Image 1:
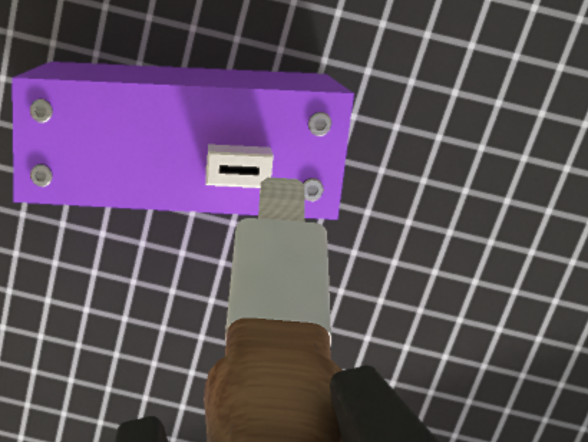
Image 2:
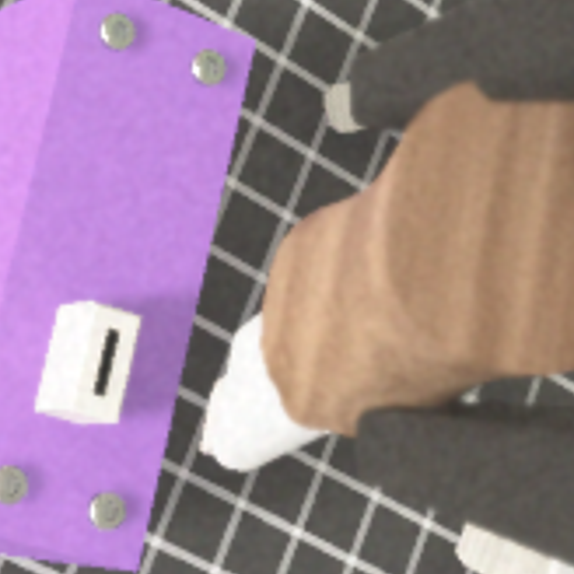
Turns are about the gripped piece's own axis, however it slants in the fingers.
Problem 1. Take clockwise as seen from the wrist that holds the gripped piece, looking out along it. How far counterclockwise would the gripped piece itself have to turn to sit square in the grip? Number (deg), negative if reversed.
14.9
